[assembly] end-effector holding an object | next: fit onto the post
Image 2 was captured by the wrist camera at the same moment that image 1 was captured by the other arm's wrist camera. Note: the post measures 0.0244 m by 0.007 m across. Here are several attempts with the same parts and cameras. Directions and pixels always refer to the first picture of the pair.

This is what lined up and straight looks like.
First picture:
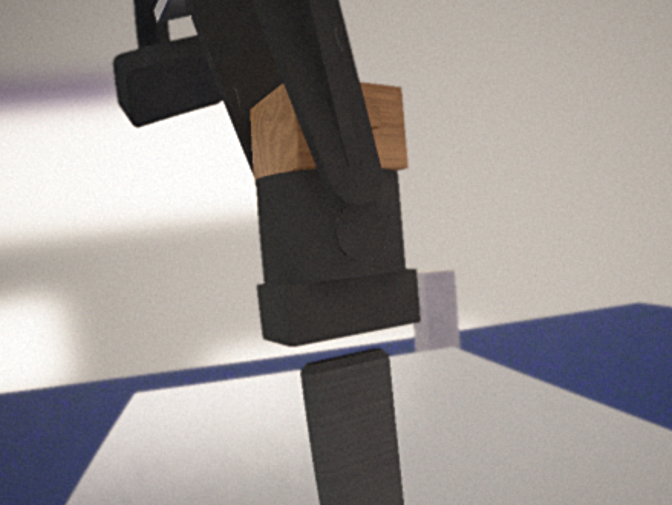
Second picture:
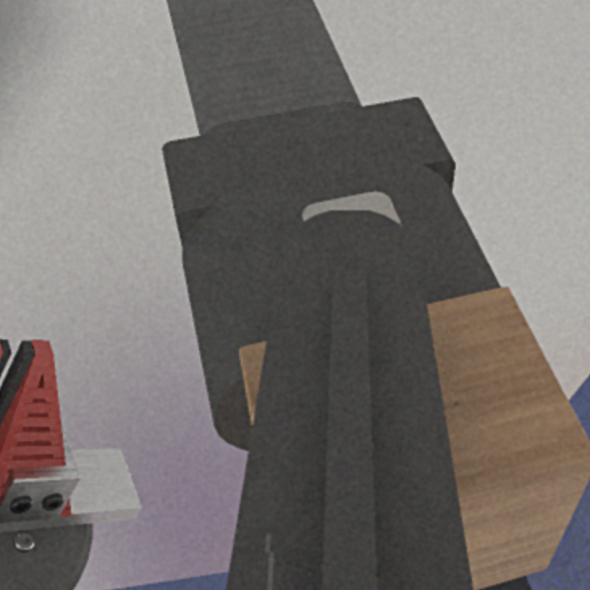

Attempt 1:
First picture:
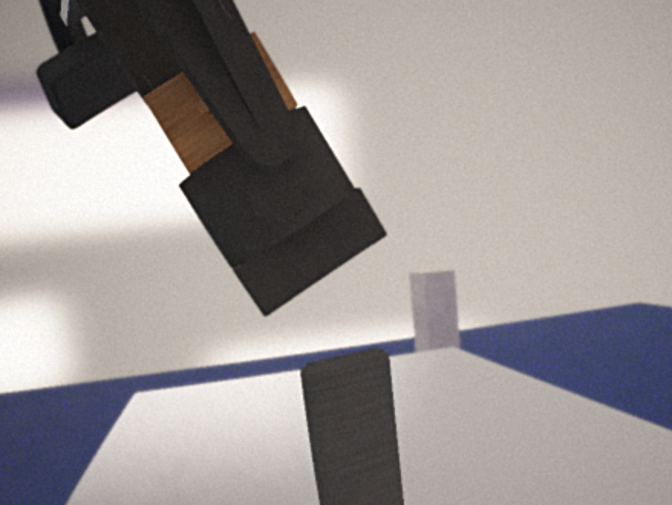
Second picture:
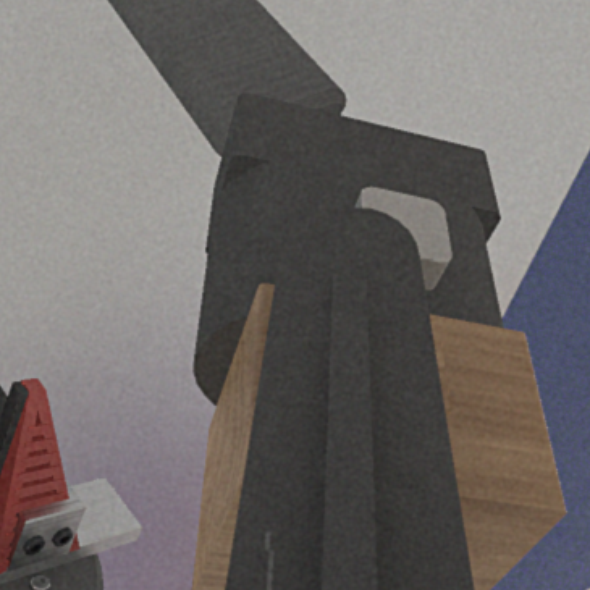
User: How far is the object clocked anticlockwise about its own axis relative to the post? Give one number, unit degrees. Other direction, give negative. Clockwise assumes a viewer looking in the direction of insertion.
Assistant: -19
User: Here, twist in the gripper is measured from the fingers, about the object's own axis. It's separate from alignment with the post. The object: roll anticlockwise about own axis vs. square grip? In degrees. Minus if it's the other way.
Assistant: -18
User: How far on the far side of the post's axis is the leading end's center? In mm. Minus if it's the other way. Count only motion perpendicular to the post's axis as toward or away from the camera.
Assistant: 6.4
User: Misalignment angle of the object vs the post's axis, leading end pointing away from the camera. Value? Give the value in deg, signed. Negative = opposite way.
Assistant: 11
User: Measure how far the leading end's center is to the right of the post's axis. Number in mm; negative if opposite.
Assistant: -3.9
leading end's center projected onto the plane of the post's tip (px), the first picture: [329, 352]
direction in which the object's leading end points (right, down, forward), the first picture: [0.48, 0.80, 0.36]

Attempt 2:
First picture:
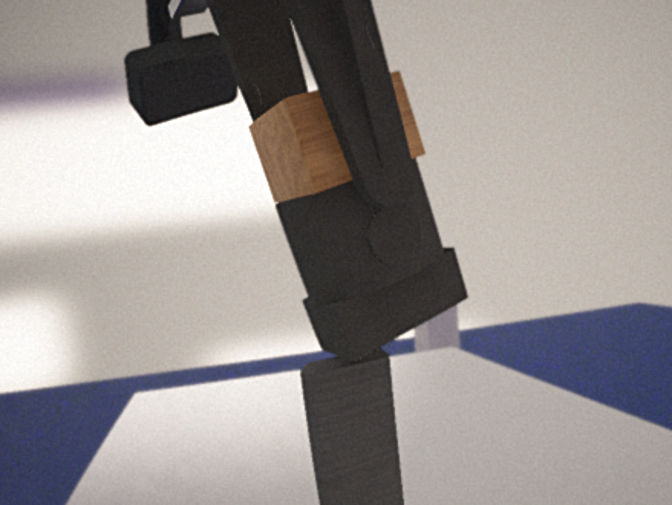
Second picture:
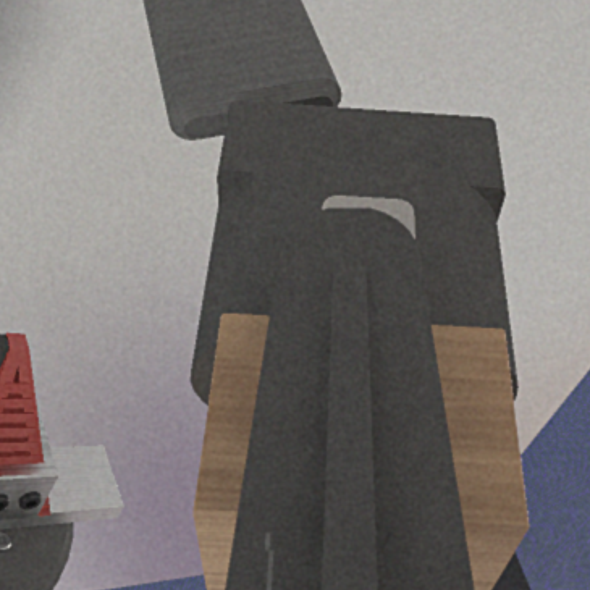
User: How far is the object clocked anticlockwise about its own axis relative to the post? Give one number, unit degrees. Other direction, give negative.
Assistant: -4
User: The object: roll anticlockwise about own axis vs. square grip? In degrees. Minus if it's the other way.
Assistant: -4
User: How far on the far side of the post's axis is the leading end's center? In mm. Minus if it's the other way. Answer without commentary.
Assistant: 2.5
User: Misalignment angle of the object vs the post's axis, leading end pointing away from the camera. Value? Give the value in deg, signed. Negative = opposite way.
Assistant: 10
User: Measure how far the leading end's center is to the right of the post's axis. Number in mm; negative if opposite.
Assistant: 12.9
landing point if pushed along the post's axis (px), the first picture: [397, 348]
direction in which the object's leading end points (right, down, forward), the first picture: [0.29, 0.90, 0.33]

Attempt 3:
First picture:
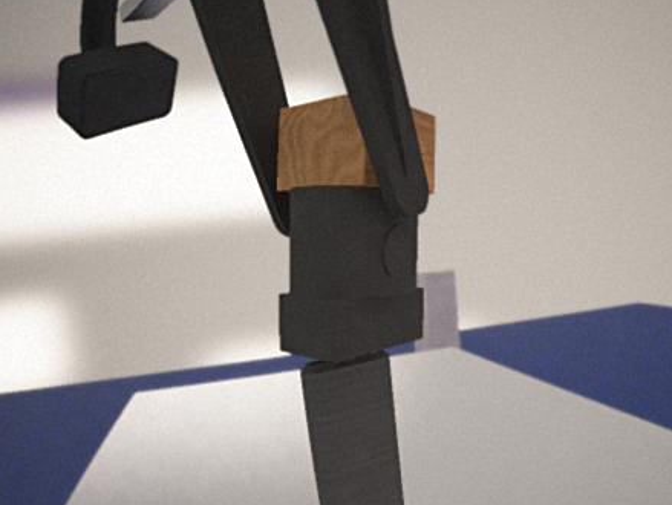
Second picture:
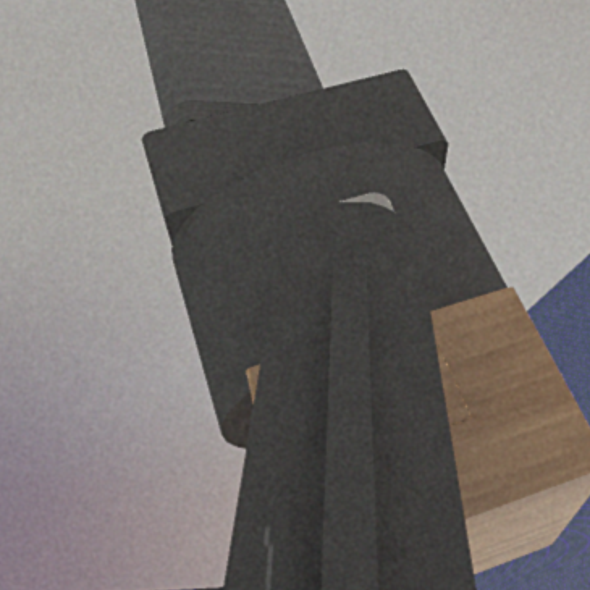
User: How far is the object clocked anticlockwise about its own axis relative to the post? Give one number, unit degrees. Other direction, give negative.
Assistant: 19
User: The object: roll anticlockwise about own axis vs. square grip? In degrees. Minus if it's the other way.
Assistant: 2
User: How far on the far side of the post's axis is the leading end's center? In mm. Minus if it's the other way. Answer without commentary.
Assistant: 1.5
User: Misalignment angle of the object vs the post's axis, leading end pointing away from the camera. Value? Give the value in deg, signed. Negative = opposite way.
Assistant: 1
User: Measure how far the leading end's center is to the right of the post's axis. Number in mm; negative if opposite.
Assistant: 2.8
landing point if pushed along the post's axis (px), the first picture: [356, 353]
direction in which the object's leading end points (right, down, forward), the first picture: [-0.02, 0.99, 0.15]

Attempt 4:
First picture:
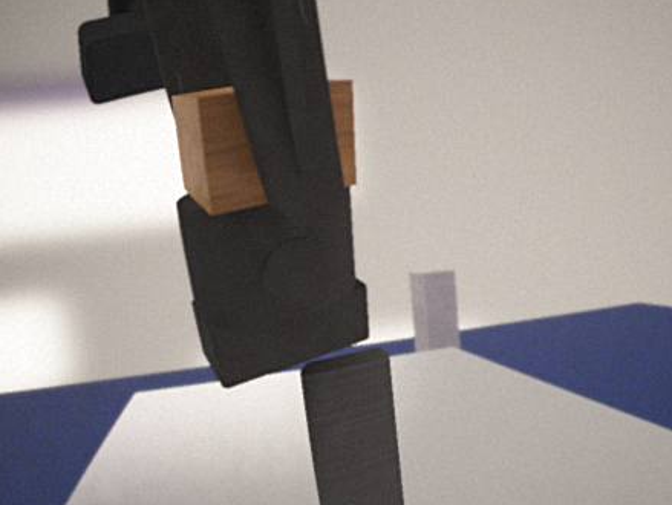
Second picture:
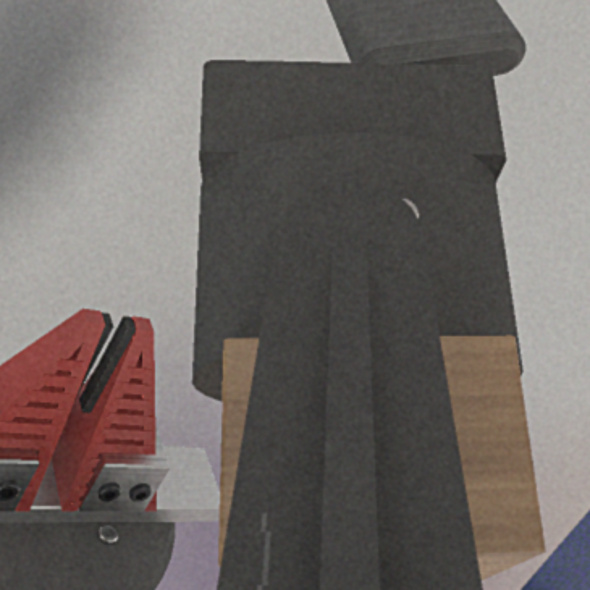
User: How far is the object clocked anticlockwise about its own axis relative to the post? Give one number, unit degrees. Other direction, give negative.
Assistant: -4
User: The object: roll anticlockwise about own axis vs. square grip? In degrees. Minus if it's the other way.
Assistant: -4
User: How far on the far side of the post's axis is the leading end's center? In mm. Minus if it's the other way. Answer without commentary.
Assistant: -6.7
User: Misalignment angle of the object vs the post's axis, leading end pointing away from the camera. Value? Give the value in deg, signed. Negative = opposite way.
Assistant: 21
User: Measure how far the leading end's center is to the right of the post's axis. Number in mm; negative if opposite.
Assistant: -13.7
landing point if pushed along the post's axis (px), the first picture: [288, 368]
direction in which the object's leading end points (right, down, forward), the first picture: [0.01, 0.88, 0.48]
